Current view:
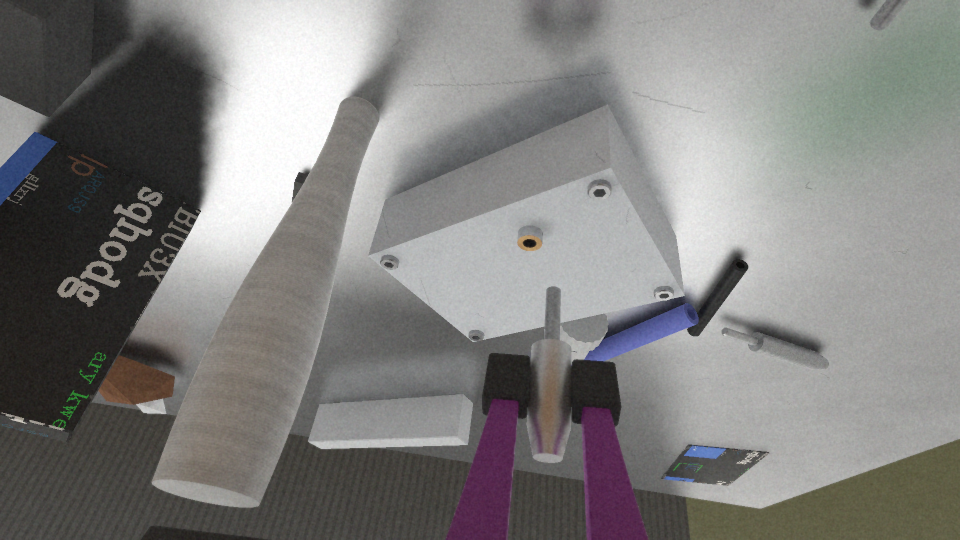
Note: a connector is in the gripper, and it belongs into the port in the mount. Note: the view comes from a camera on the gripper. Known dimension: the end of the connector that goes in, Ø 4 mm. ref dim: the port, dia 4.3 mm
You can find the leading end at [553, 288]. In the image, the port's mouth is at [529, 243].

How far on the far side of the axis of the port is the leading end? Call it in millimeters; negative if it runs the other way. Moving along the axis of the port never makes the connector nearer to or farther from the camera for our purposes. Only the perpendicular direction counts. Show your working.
Leading end at [553, 288], port at [529, 243]
Gap along the axis ≈ 22.2 mm
Pushed straight in, it lands at [555, 226]
Its miss has a component of 17.9 px towards the camera
Scale that way ≈ 2.17 px/mm
Offset = 17.9 / 2.17 = 8.2 mm
So: -8.2
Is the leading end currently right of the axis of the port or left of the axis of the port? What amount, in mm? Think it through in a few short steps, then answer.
Leading end at [553, 288], port at [529, 243]
Gap along the axis ≈ 22.2 mm
Pushed straight in, it lands at [555, 226]
Its miss has a component of 25.3 px right
Scale that way ≈ 3.36 px/mm
Offset = 25.3 / 3.36 = 7.5 mm
So: 7.5 mm right
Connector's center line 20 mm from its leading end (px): [551, 356]
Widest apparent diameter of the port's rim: 14 px
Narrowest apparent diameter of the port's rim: 9 px
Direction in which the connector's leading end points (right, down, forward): [0.11, -0.80, 0.59]
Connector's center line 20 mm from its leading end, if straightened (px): [551, 356]
